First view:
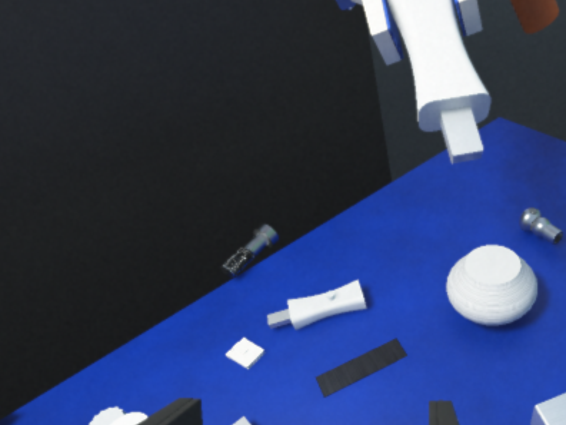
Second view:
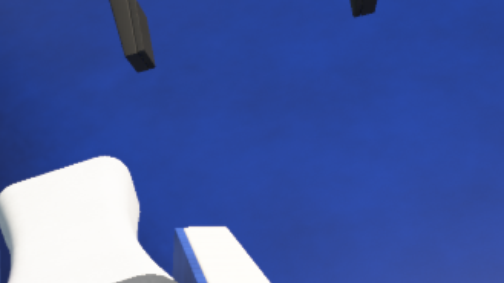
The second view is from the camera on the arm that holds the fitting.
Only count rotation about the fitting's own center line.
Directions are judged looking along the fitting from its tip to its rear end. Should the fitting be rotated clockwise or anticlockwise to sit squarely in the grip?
Anticlockwise

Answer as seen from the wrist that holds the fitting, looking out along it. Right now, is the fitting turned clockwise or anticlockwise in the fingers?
Anticlockwise

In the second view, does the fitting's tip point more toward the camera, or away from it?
Away
